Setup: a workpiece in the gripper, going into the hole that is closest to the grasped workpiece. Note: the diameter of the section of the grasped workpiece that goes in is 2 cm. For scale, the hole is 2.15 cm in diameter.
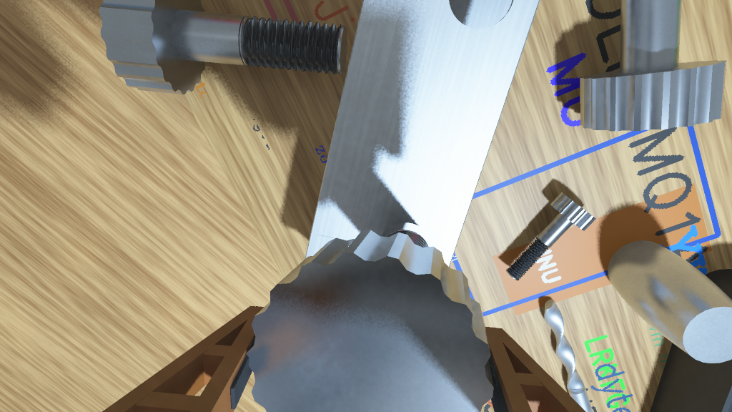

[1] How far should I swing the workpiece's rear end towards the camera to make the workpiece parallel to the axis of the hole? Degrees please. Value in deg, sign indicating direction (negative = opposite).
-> -7
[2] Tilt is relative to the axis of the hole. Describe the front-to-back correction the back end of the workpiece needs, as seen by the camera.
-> Leaning away from the camera
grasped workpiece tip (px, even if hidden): (405, 254)
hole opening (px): (405, 248)
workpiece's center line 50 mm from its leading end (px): (388, 302)
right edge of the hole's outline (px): (432, 249)
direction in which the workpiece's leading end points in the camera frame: [0.17, -0.17, 0.97]
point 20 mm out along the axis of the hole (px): (404, 269)
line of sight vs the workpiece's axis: 16°
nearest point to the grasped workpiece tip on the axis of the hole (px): (405, 254)
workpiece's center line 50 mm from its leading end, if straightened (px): (403, 325)
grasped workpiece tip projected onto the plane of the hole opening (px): (405, 247)
